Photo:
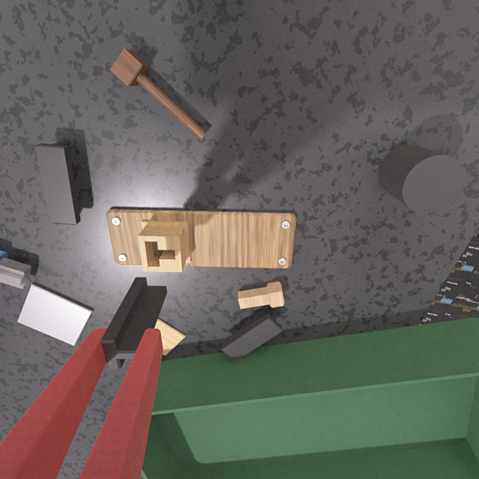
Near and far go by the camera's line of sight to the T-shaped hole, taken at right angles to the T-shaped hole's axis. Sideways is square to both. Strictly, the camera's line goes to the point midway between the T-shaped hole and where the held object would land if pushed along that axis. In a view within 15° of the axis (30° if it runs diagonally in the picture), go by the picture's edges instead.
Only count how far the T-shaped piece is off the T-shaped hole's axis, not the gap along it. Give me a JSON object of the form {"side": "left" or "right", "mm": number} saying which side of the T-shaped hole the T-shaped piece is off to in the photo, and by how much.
{"side": "right", "mm": 4}

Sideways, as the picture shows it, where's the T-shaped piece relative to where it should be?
Too far right

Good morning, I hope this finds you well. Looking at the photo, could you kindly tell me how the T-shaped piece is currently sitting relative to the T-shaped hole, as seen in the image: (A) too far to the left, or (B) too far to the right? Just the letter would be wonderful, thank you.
B

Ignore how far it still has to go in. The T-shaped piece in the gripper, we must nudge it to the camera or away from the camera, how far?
To the camera, 4 mm.
